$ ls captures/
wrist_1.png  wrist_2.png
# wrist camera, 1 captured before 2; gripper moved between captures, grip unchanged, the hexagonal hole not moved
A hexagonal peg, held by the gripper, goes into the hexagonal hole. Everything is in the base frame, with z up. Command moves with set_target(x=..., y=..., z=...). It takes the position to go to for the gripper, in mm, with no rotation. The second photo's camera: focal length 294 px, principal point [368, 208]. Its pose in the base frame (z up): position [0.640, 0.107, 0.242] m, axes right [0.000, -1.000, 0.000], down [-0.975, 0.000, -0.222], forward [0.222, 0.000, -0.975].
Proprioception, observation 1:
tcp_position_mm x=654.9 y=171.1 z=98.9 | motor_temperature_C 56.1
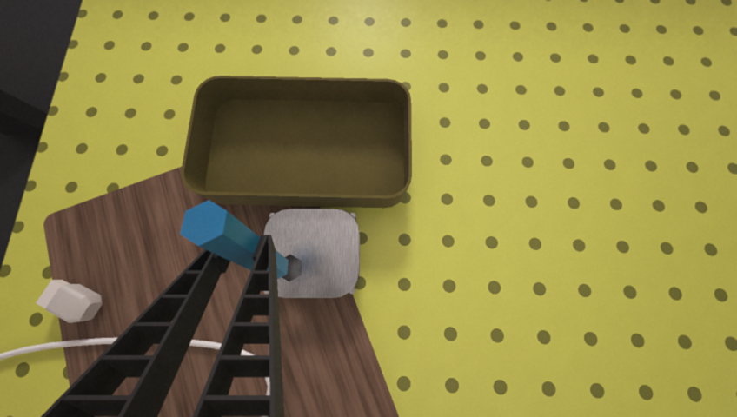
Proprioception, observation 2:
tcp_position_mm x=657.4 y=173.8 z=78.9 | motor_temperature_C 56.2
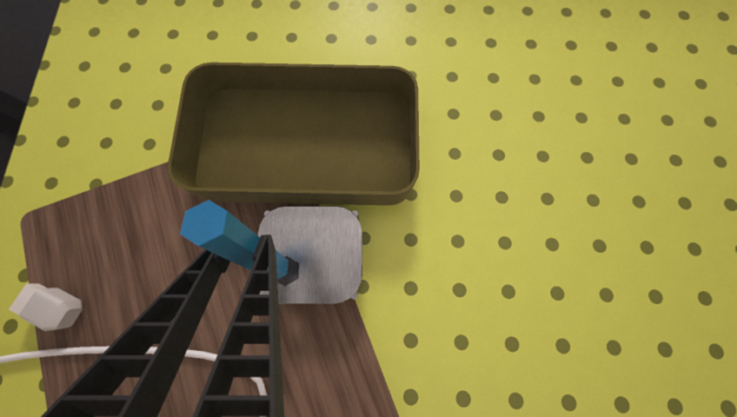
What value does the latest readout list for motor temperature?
56.2 C
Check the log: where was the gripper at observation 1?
x=654.9 y=171.1 z=98.9
